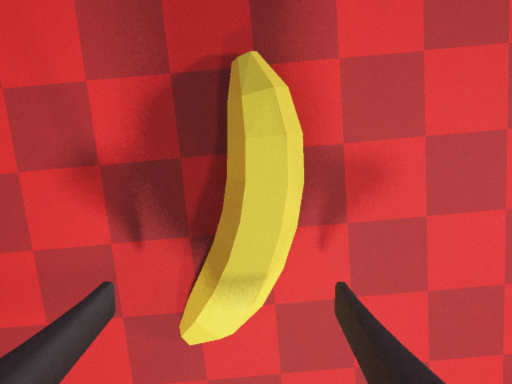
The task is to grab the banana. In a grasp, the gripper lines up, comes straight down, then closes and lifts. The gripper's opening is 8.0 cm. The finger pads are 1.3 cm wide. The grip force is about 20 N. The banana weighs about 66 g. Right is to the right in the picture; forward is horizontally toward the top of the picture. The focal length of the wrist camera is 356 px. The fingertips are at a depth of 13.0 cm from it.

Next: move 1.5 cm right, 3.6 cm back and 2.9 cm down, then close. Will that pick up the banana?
No.
